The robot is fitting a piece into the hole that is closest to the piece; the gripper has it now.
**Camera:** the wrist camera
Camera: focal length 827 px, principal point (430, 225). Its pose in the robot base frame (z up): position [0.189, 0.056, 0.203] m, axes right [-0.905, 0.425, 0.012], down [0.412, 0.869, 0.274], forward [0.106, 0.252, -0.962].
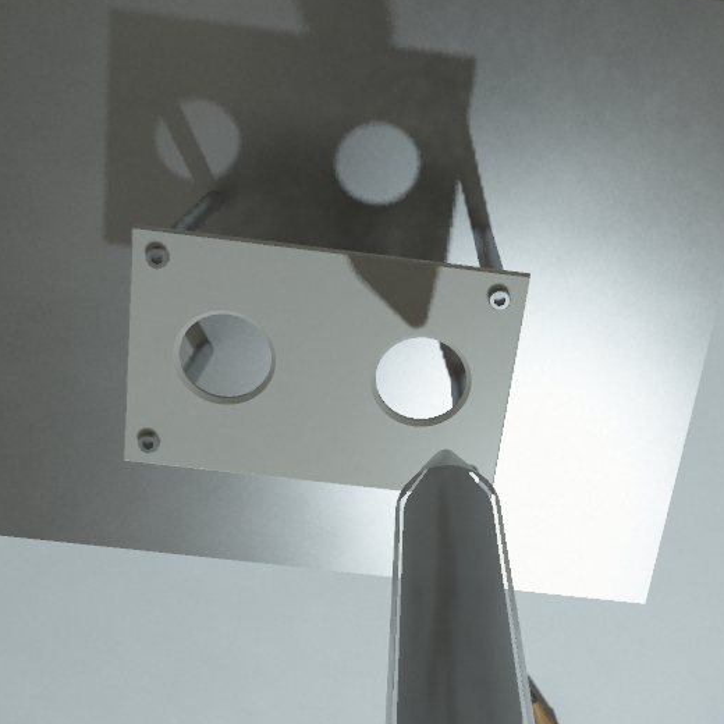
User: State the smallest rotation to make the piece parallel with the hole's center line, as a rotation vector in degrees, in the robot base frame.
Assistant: [0, 0, 0]
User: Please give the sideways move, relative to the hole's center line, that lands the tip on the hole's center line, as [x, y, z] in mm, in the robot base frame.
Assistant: [2.0, -6.1, 0.0]
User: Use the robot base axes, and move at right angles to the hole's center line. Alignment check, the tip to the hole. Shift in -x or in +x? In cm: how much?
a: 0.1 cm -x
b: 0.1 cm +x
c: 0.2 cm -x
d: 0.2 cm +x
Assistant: d
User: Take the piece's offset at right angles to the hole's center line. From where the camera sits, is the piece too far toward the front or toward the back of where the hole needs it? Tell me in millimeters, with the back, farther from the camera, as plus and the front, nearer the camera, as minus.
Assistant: +5 mm
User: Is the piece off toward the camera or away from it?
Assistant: away
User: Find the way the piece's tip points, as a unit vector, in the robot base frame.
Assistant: [0.00, 0.00, -1.00]
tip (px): (445, 459)
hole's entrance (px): (420, 381)
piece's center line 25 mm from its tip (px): (450, 549)
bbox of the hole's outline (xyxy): [375, 339, 466, 422]
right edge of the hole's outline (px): (466, 380)
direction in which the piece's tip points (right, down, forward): [-0.01, -0.27, 0.96]
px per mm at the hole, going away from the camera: 4.4
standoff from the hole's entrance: 2.2 cm
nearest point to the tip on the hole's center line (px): (421, 436)
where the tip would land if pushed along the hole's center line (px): (442, 401)
